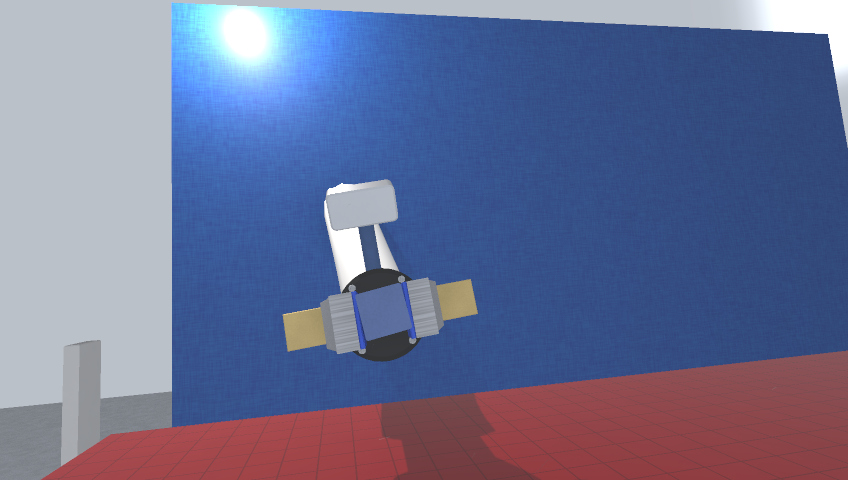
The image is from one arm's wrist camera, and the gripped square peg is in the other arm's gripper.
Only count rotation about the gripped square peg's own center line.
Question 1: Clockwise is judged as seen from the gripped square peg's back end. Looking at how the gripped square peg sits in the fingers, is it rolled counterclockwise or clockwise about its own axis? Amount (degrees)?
4.7° clockwise

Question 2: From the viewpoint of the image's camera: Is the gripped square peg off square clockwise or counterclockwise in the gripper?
counterclockwise

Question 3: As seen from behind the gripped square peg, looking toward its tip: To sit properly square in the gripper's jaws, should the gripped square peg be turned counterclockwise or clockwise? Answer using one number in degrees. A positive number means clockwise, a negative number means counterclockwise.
-4.7
